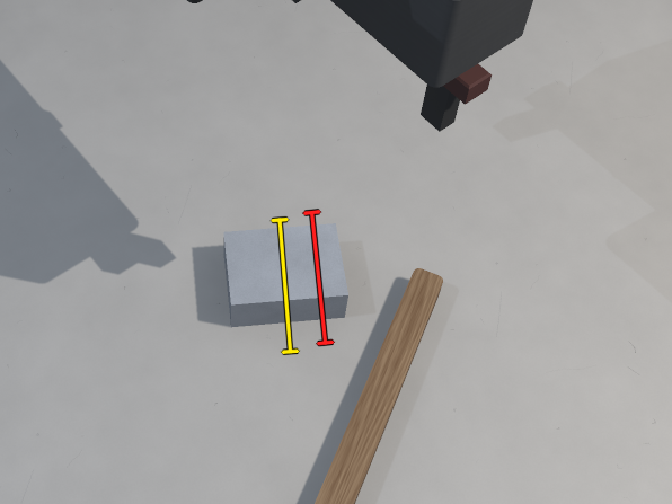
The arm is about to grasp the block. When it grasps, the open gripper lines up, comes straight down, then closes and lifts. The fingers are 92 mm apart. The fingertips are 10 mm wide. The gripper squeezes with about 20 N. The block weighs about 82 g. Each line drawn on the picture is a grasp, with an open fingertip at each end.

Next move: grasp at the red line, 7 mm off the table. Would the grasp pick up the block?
Yes.
